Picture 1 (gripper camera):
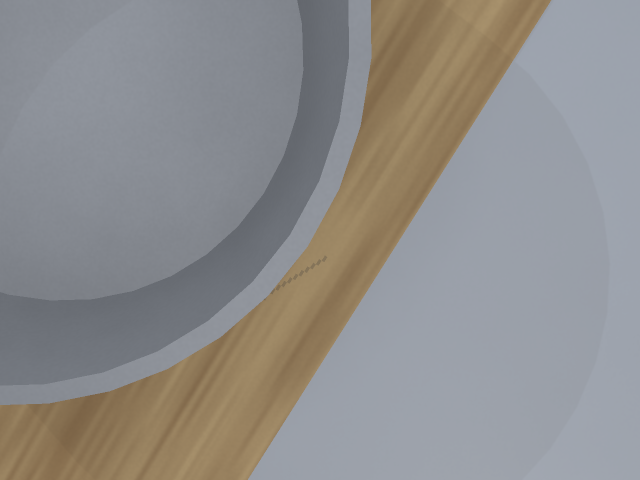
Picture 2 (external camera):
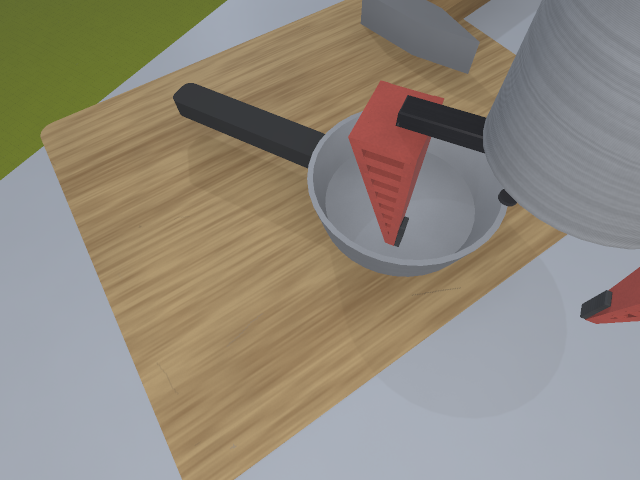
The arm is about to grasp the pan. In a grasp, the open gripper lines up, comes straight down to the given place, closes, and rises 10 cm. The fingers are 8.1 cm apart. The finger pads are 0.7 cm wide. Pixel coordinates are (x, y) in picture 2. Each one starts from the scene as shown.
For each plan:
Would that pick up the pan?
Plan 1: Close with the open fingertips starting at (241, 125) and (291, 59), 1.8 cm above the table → No
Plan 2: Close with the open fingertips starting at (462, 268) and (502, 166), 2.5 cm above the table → No
